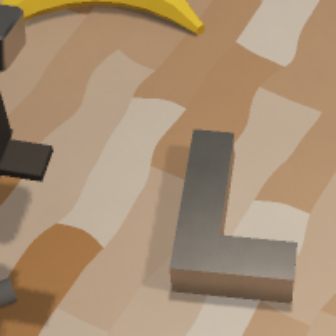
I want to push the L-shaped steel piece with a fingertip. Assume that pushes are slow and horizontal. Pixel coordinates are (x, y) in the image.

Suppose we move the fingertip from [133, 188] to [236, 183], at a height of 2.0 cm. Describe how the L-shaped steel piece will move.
It slides, and turns clockwise by about 35° (seen from above).

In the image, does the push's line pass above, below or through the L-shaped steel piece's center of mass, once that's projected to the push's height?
Above it

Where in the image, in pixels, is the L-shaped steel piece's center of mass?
[219, 228]
